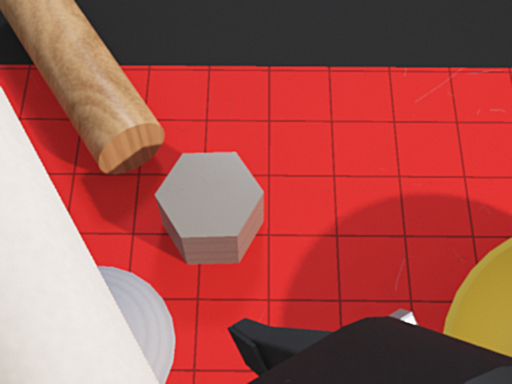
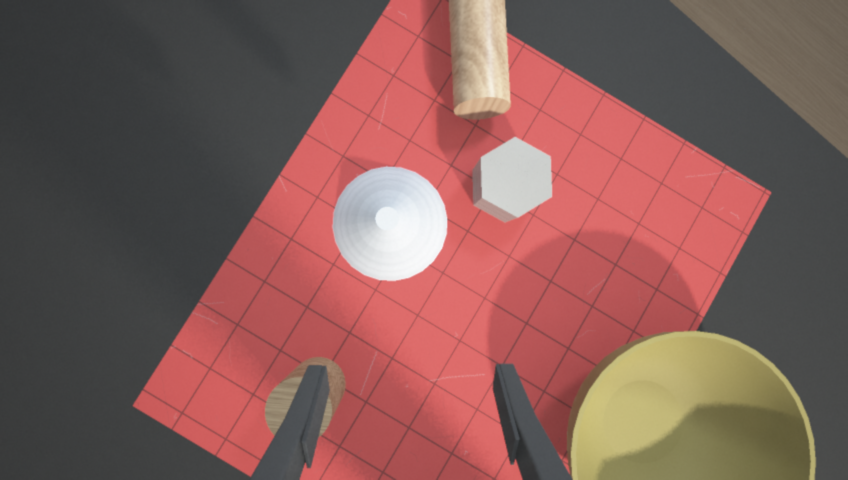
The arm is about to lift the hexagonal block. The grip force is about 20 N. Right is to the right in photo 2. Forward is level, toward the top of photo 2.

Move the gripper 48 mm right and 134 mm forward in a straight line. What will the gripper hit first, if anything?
Nothing
